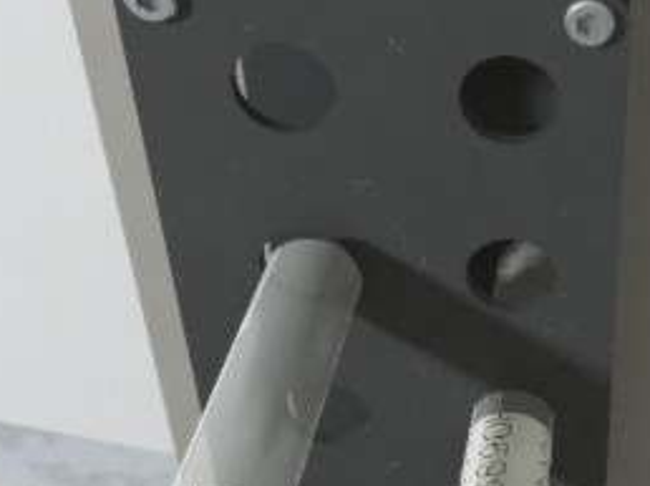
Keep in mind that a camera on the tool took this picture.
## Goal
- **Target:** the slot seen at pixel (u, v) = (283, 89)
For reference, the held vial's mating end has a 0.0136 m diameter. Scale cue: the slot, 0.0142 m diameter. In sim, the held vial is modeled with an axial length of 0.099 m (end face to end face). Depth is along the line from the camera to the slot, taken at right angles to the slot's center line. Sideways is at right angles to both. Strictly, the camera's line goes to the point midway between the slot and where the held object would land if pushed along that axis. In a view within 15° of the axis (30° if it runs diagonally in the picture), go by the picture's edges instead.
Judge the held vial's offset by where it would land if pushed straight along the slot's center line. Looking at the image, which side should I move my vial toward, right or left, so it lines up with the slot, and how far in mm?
Left, 14.1 mm

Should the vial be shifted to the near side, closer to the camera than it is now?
Yes
